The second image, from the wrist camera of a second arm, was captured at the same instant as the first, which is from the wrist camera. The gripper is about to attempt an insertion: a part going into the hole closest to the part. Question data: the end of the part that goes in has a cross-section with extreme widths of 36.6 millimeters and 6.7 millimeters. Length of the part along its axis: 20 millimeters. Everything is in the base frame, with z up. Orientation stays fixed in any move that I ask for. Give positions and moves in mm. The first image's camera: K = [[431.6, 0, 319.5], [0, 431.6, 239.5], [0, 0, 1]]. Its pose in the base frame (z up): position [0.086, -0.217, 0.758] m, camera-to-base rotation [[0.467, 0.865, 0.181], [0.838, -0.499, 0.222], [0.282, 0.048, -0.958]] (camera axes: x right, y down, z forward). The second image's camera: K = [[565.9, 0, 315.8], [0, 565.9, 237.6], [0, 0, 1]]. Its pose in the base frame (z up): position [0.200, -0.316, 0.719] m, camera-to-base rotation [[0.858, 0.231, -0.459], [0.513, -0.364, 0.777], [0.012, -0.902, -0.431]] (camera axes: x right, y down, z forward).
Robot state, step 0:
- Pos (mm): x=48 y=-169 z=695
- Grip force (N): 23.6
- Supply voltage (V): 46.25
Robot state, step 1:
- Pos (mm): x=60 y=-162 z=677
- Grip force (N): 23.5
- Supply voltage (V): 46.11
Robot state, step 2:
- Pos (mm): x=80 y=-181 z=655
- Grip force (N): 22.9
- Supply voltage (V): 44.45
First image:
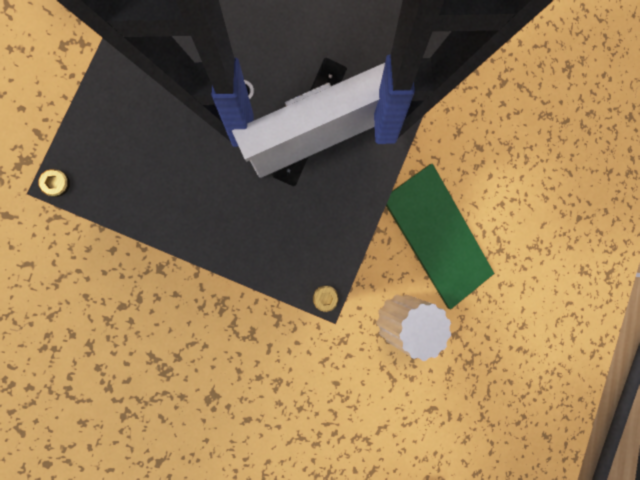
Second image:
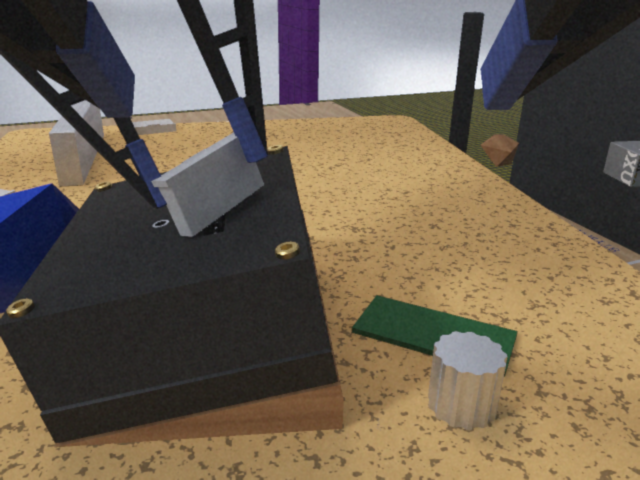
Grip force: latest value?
22.9 N

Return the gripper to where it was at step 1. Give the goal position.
x=60 y=-162 z=677

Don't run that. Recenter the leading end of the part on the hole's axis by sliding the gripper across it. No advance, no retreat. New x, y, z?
x=74 y=-179 z=654
